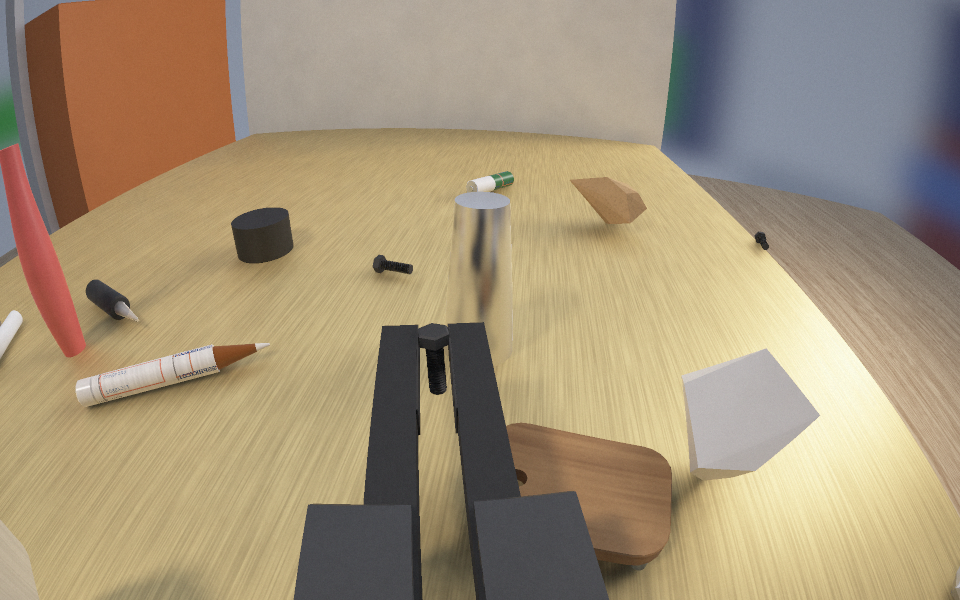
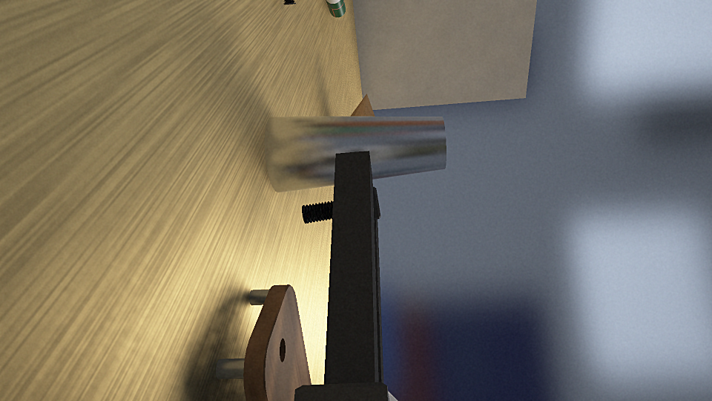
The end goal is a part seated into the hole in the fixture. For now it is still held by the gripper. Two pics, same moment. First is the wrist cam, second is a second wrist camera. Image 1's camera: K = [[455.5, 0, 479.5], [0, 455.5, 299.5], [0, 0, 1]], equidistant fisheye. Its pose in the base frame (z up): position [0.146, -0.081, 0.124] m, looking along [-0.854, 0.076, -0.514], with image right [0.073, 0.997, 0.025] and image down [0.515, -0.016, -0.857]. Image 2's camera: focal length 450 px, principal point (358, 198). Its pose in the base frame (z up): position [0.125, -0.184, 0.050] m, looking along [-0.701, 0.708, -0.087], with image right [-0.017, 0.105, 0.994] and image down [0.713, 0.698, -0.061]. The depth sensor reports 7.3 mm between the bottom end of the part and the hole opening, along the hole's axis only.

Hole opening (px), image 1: (516, 477)
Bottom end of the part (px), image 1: (438, 389)
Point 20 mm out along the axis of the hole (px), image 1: (522, 433)
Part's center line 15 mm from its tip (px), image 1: (434, 352)
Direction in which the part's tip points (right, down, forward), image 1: [0.02, 0.90, 0.43]
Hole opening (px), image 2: (282, 350)
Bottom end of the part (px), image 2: (303, 214)
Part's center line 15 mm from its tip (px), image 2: (352, 206)
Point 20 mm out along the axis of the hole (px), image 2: (350, 347)
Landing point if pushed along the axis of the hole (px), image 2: (280, 215)
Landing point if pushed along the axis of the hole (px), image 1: (438, 405)
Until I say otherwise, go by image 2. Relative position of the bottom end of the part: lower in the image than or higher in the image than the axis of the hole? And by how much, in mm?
Higher, 40 mm
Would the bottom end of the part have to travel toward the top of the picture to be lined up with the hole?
No
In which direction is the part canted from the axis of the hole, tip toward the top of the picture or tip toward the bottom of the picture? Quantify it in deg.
Down, 6°
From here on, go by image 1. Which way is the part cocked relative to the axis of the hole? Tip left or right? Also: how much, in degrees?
Right, 3°
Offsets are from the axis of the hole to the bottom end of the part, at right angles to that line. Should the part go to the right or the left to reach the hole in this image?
The right
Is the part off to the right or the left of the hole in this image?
The left
